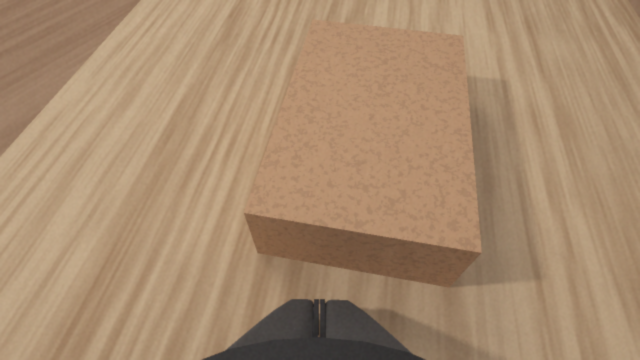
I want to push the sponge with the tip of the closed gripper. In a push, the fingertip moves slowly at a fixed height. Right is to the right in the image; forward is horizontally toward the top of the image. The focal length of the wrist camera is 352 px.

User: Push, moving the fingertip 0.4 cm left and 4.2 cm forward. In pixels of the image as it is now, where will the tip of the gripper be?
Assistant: [309, 203]

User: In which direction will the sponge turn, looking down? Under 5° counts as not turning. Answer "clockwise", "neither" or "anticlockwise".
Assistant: clockwise
